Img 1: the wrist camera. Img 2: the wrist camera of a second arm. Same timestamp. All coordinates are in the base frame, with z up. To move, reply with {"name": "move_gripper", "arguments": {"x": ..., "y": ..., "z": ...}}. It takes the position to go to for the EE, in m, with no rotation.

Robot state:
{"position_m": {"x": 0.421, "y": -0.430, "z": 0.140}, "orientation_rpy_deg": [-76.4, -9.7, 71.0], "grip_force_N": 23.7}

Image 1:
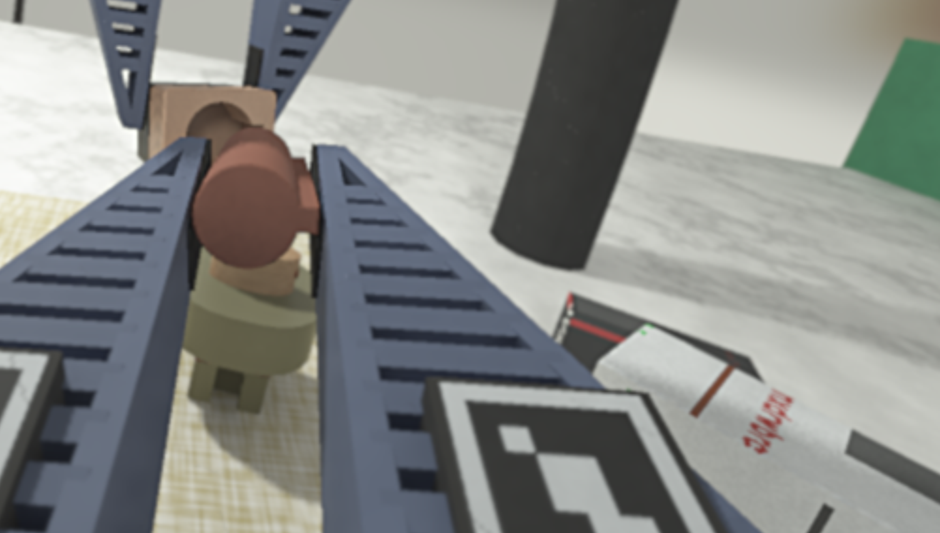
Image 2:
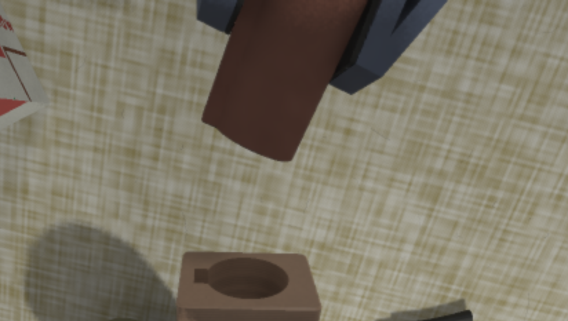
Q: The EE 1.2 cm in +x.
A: {"name": "move_gripper", "arguments": {"x": 0.433, "y": -0.430, "z": 0.140}}
